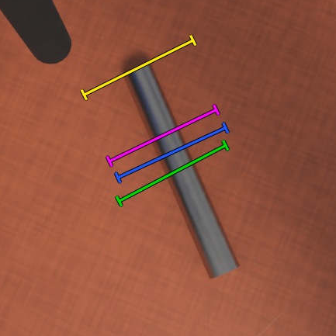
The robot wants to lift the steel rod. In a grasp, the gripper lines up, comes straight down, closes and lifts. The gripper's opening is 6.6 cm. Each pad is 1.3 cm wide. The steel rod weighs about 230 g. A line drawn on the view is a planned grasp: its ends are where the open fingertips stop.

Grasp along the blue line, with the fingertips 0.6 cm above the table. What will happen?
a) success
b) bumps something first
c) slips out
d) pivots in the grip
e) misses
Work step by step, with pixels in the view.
Open fingertips: (117, 177) and (225, 127)
Way in: clear.
The fingers overlap it by 1.1 cm from their tips.
Width at the pads: 1.7 cm
Once gripped, the pads press on it head-on.
Weight: about 230 g
Center of mass: (180, 168), 1.0 cm horizontally from the middle of where it's gripped
The pads can hold that.
Answer: a
